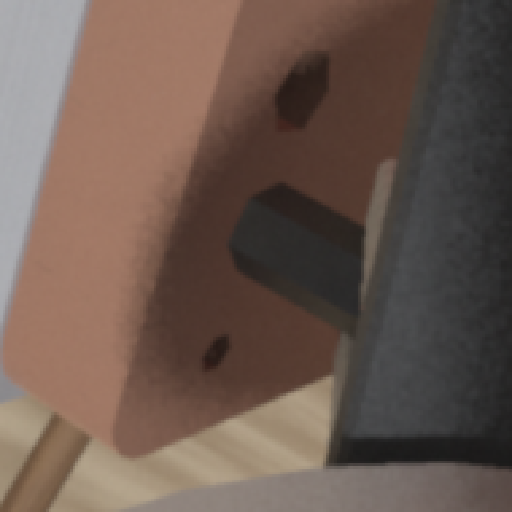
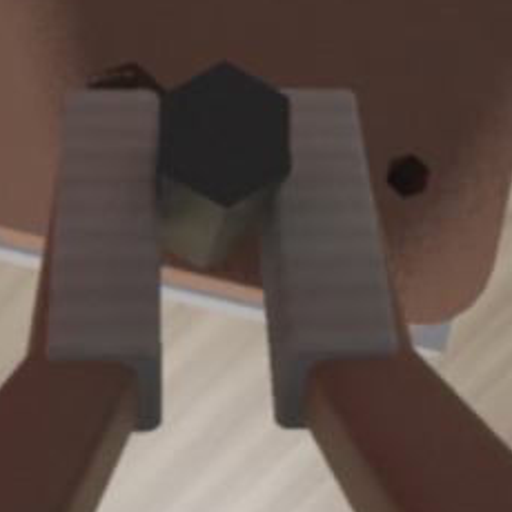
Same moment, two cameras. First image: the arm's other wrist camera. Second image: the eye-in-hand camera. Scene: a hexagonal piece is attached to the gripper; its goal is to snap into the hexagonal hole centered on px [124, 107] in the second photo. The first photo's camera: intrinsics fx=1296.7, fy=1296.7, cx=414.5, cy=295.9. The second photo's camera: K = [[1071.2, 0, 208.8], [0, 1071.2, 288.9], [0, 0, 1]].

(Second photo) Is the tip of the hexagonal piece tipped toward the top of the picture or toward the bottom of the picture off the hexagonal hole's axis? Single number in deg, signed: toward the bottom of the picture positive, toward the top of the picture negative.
0

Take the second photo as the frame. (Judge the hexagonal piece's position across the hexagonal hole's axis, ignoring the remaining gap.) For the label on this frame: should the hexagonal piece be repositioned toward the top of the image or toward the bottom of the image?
Top

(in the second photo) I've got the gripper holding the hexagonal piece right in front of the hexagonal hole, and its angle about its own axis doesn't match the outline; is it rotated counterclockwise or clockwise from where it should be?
It's rotated 14° counterclockwise from where it should be.

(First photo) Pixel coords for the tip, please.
[259, 226]

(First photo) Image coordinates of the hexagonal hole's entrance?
[303, 91]

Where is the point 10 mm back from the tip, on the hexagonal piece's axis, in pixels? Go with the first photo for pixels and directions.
[333, 268]

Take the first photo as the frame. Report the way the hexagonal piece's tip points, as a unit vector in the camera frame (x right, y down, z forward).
[-0.82, -0.46, 0.35]

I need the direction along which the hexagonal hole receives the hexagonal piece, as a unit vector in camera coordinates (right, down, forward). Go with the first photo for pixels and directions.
[-0.82, -0.46, 0.35]

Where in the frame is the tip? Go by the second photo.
[202, 221]

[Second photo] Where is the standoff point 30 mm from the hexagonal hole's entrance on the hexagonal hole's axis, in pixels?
[112, 24]

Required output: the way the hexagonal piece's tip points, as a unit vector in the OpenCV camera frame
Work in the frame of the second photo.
[-0.04, 0.08, 1.00]

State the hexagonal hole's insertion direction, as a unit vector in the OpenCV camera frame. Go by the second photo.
[-0.04, 0.08, 1.00]

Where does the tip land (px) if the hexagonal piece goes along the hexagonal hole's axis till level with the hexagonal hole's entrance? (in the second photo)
[199, 229]

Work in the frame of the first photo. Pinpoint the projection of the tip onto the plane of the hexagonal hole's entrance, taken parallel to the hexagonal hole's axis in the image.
[209, 198]

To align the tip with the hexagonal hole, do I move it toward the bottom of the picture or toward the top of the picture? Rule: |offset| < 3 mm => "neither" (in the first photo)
Up

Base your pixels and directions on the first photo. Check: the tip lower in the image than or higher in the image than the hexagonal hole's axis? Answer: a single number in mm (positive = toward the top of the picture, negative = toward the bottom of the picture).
-15
